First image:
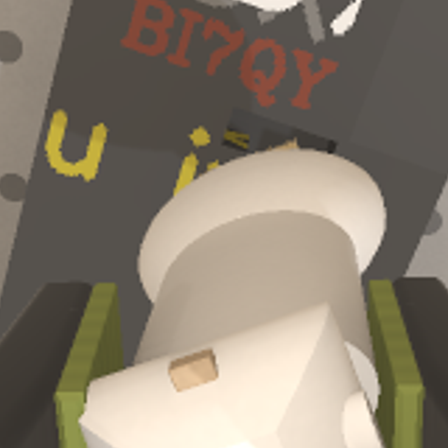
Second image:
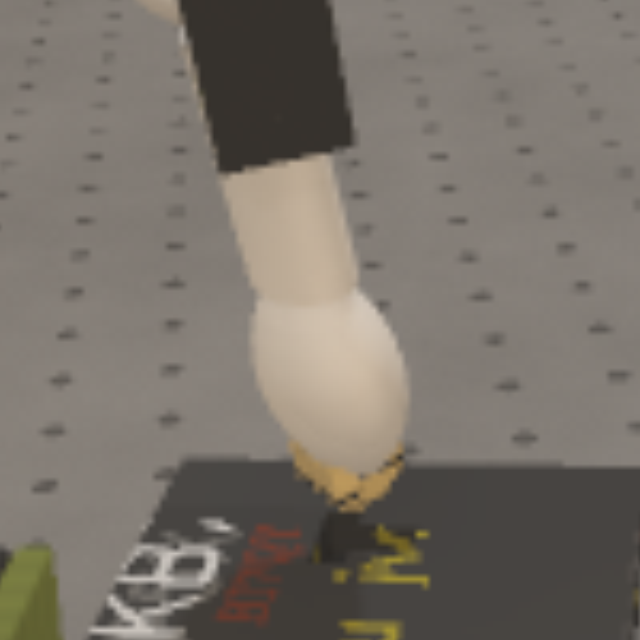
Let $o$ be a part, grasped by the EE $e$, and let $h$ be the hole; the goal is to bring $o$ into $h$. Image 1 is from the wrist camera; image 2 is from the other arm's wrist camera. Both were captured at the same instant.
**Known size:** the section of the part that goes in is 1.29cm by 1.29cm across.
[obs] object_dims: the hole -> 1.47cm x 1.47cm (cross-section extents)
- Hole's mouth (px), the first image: [268, 174]
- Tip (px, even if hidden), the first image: [266, 195]
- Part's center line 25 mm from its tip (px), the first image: [261, 248]
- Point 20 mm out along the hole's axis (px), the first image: [267, 233]
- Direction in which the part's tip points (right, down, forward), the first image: [-0.03, -0.39, 0.92]
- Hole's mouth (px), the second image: [366, 538]
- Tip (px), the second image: [364, 499]
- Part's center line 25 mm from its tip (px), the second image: [323, 347]
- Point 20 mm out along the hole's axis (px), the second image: [353, 417]
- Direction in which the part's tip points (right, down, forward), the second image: [0.18, 0.77, 0.62]
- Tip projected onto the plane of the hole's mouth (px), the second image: [368, 539]
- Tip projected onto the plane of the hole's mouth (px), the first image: [267, 176]
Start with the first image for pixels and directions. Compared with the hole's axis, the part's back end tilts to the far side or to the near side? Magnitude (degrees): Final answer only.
8 deg to the near side
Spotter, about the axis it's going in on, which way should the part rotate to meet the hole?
Clockwise
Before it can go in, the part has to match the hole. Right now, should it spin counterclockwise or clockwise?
clockwise
